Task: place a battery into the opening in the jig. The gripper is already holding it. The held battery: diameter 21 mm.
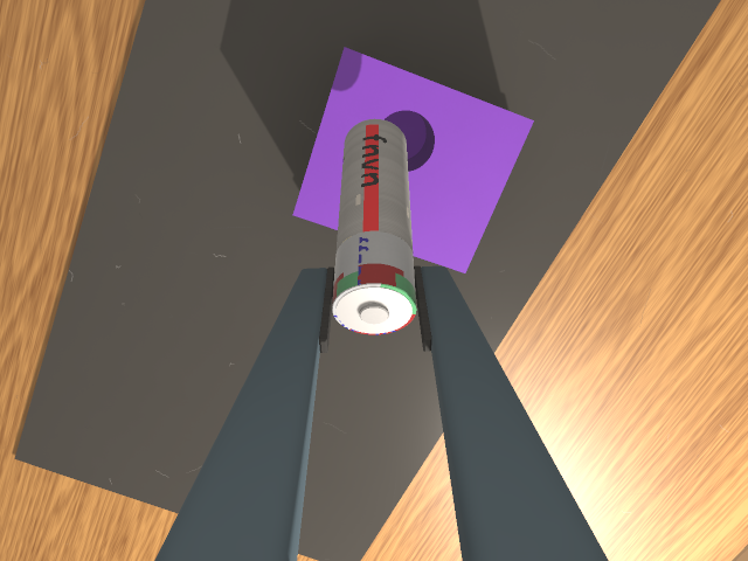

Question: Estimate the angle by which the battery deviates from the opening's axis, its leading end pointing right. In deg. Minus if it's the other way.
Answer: 1
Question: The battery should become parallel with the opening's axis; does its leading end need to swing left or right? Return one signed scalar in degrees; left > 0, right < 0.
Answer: 1
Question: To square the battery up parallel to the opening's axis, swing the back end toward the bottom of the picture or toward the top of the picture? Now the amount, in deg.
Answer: up, 28°
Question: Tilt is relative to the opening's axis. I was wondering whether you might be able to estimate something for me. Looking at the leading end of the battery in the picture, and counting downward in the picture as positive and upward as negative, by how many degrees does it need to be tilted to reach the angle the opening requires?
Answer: +28°
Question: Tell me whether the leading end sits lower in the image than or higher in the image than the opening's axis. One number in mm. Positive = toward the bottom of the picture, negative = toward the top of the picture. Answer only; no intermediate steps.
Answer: -1
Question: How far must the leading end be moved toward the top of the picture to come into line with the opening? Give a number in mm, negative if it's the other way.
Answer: -1
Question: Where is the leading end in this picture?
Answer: (375, 145)
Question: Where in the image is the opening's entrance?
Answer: (404, 141)
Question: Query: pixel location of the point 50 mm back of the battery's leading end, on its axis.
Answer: (374, 253)
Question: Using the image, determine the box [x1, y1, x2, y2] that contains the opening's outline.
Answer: [375, 110, 434, 171]
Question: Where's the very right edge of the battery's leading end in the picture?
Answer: (406, 146)
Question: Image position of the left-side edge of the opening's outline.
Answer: (375, 141)
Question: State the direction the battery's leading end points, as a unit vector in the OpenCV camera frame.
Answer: [0.01, -0.76, 0.65]
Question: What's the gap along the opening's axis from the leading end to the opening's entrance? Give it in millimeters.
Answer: Hard to tell from nearly end-on: probably 8 to 29 mm. A look from the side would help.
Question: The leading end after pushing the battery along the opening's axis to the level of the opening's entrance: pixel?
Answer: (374, 139)
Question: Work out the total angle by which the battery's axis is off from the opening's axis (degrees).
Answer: 28°
